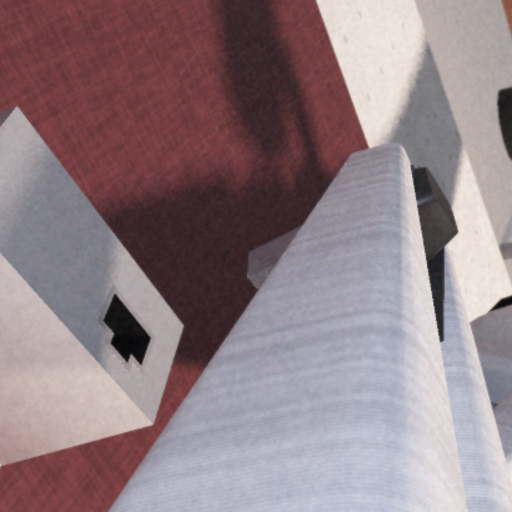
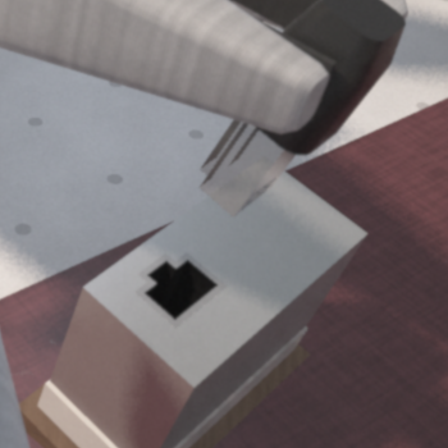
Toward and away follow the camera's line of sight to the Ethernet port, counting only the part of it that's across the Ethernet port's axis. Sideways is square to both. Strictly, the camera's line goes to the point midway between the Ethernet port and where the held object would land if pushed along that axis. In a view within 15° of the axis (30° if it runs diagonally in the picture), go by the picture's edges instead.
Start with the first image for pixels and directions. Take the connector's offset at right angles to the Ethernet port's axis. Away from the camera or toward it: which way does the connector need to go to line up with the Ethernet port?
toward
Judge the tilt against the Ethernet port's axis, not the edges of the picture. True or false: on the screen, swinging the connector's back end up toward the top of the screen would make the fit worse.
True
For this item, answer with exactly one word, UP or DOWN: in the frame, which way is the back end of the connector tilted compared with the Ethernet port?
UP
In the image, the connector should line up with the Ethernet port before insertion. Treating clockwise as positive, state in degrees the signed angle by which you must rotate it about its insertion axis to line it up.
+3°
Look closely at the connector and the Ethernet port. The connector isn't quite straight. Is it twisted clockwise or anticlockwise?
anticlockwise
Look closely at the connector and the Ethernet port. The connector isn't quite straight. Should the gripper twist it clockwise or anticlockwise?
clockwise
